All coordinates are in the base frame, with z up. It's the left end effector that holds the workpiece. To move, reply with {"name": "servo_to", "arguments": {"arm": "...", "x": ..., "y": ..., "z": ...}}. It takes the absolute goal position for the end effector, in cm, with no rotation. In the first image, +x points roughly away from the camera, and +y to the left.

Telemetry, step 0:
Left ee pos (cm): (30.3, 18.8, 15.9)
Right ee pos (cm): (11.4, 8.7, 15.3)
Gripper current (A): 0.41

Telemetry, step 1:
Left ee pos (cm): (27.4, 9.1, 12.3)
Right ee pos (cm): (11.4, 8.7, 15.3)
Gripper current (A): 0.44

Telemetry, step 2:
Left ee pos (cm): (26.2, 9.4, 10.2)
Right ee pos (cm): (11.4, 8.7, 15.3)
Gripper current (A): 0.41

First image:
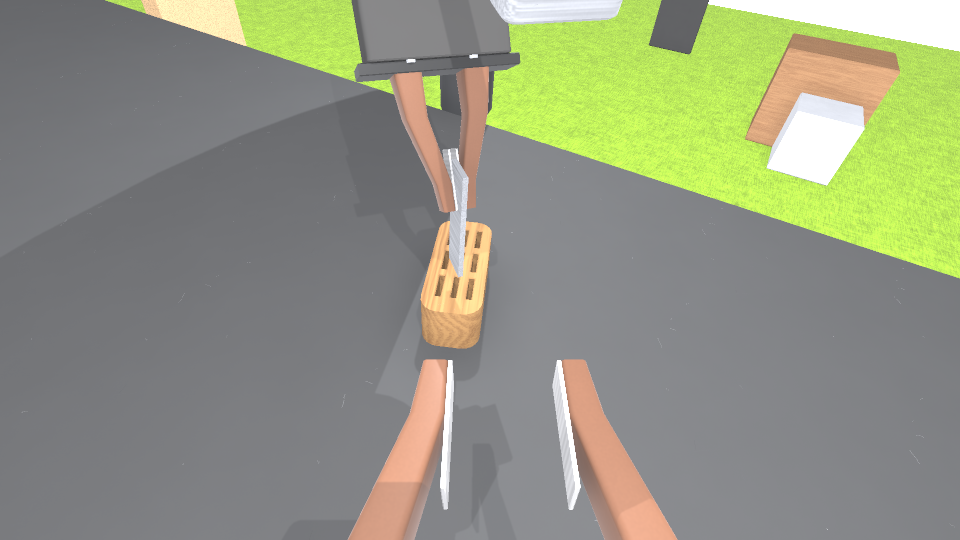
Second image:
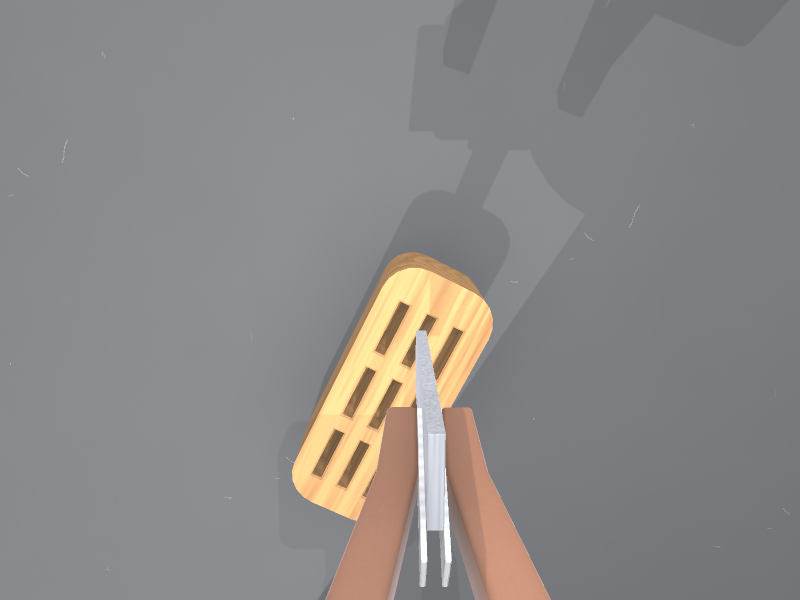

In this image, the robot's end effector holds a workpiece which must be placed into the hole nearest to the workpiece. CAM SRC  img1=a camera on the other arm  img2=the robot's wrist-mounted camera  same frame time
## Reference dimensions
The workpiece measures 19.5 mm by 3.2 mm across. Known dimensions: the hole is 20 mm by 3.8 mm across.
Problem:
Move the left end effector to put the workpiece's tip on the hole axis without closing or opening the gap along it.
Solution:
{"name": "servo_to", "arguments": {"arm": "left", "x": 26.2, "y": 9.4, "z": 10.2}}
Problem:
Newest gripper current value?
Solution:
0.41 A
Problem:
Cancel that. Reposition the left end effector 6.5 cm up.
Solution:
{"name": "servo_to", "arguments": {"arm": "left", "x": 26.2, "y": 9.4, "z": 16.7}}
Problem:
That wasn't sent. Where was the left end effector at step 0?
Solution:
(30.3, 18.8, 15.9)
